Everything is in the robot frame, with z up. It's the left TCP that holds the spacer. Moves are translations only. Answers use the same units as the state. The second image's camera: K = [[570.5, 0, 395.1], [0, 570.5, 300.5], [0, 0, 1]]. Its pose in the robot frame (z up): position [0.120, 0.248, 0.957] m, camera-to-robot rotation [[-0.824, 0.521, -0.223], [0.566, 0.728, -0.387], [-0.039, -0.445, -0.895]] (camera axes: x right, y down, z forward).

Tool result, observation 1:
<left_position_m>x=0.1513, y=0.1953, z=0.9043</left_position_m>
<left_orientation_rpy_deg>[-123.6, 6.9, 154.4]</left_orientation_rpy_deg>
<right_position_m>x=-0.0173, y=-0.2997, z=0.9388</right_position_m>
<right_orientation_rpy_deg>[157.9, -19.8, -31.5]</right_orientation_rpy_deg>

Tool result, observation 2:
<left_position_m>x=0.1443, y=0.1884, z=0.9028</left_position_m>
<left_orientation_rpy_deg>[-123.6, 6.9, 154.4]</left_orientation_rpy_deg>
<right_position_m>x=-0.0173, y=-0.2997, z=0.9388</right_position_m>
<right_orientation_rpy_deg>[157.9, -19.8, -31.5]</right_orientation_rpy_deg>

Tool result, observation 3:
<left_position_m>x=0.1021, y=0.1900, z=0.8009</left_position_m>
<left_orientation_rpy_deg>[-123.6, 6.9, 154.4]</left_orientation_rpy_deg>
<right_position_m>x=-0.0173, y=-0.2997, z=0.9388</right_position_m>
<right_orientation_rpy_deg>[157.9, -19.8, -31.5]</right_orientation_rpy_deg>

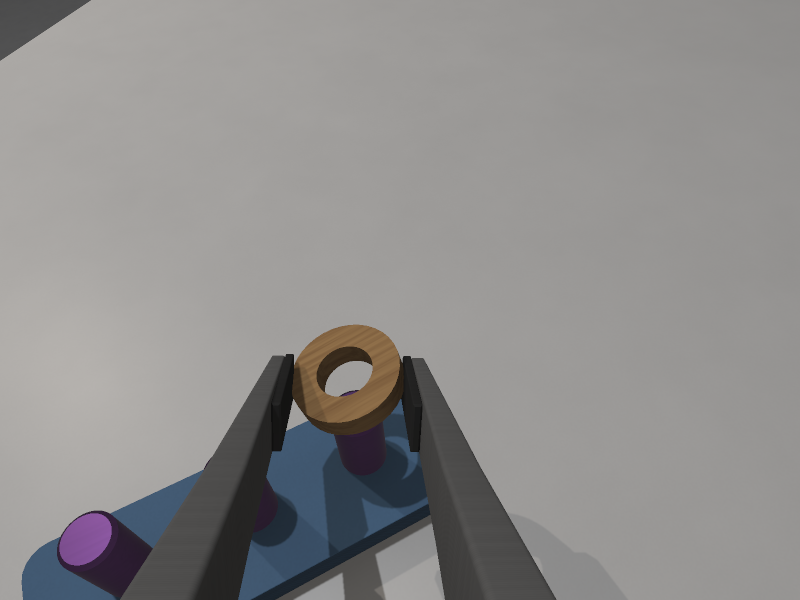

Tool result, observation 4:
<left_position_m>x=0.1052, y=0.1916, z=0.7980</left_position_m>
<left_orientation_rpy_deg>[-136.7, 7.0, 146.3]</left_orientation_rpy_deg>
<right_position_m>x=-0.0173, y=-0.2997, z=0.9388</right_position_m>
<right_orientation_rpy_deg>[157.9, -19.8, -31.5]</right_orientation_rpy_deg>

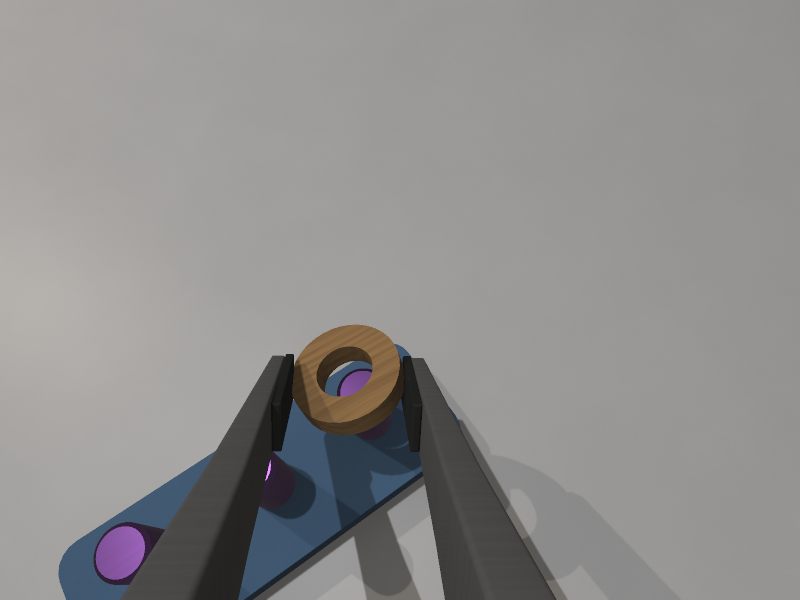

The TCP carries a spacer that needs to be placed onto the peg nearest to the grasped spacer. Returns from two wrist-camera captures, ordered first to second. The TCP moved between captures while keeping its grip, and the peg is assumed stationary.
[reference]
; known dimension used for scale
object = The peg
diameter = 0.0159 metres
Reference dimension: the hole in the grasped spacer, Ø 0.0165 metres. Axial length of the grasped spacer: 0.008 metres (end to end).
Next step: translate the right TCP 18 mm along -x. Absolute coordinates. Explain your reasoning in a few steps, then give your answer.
Now at x=-0.0173, y=-0.2997, z=0.9388
Move by x=-0.0180, y=0.0000, z=0.0000
x: -0.0173 - 0.0180 = -0.0353
y: -0.2997 + 0.0000 = -0.2997
z: 0.9388 + 0.0000 = 0.9388
Answer: x=-0.0353, y=-0.2997, z=0.9388

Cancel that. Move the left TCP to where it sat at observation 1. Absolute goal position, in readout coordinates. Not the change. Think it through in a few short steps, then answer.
Now at x=0.1052, y=0.1916, z=0.7980
Move by x=0.0461, y=0.0037, z=0.1063
x: 0.1052 + 0.0461 = 0.1513
y: 0.1916 + 0.0037 = 0.1953
z: 0.7980 + 0.1063 = 0.9043
Answer: x=0.1513, y=0.1953, z=0.9043
